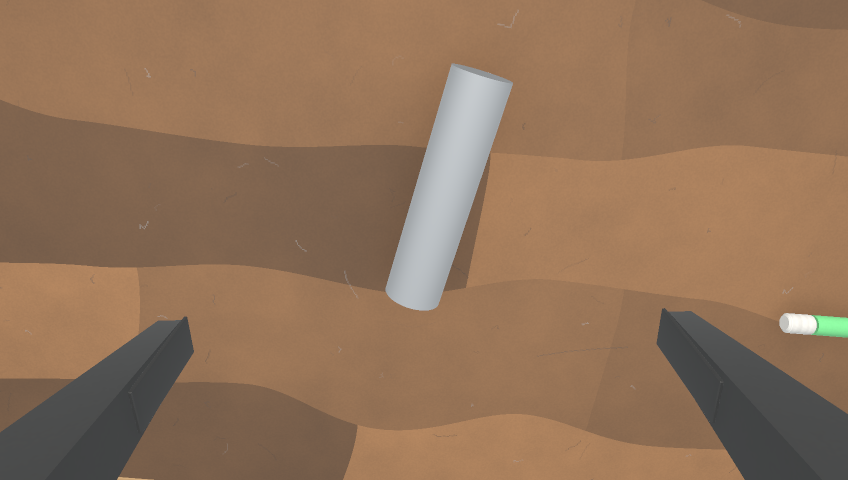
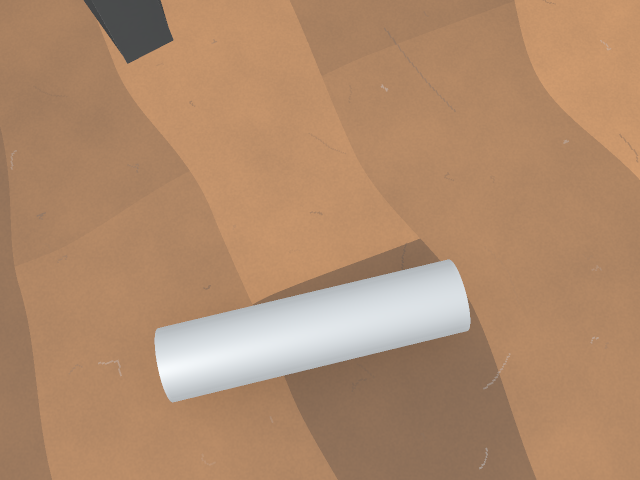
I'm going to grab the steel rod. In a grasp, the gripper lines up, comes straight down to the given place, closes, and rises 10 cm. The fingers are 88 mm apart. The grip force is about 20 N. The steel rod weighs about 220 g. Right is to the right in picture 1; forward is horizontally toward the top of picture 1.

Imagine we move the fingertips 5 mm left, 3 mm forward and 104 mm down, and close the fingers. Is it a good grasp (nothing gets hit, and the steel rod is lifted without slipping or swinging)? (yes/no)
yes

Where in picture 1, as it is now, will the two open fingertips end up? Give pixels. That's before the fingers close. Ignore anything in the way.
[283, 168] and [533, 164]

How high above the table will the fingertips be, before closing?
4 mm
